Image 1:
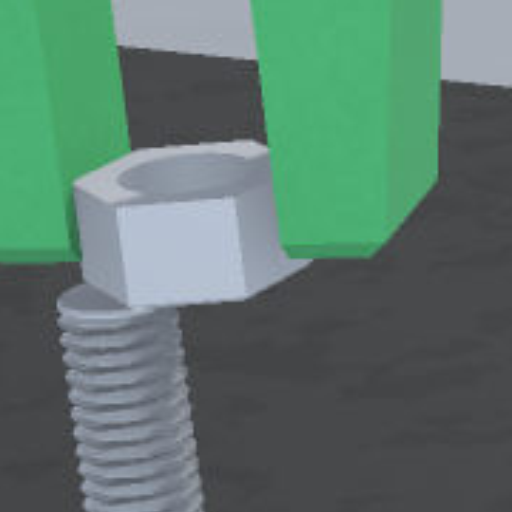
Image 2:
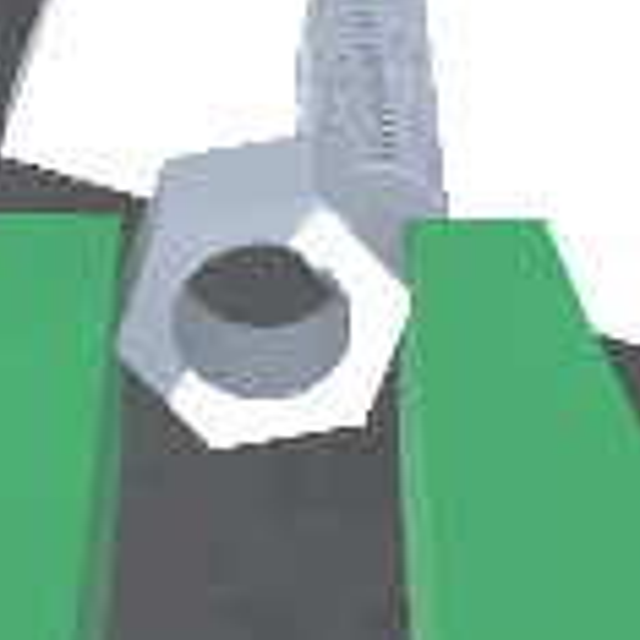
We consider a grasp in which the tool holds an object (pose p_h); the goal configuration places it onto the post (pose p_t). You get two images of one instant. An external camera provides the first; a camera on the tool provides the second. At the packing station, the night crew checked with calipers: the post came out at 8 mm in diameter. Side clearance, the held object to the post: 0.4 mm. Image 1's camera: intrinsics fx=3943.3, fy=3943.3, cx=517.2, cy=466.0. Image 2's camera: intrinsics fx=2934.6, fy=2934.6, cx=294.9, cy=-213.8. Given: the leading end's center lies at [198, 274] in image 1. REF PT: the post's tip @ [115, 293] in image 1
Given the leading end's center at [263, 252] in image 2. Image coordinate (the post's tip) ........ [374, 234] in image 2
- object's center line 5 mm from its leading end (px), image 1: [188, 200]
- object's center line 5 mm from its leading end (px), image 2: [263, 304]
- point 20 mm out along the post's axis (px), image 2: [387, 461]
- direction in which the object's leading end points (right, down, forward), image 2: [0.00, -0.36, 0.93]
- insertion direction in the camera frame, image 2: [0.00, -0.36, 0.93]
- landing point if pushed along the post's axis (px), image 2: [264, 242]
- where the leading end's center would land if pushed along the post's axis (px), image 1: [200, 289]
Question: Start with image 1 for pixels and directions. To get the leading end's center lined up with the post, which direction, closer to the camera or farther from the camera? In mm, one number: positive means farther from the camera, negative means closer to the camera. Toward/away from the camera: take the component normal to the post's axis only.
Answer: 1.5
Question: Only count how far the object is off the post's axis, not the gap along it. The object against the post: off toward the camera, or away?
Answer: toward the camera
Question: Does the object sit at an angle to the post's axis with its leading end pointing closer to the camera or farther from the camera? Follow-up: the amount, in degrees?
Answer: 0°
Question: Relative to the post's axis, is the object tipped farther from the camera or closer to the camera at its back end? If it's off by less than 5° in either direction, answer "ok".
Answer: ok
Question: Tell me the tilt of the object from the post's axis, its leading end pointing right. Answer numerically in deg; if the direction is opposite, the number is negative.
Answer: 0
